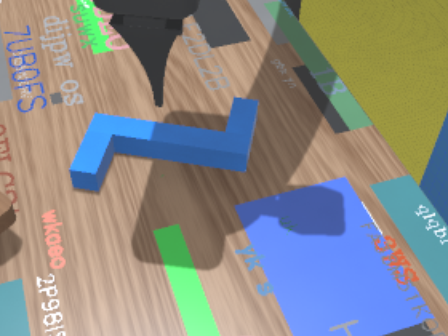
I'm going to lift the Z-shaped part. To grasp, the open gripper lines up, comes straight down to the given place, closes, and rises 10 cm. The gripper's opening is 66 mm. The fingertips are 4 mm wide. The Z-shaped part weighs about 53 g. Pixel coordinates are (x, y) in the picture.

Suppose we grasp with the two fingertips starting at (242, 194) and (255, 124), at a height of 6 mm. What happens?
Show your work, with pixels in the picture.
Way in: a finger hits the Z-shaped part at (254, 110).
Answer: A finger hits the Z-shaped part on the way in.
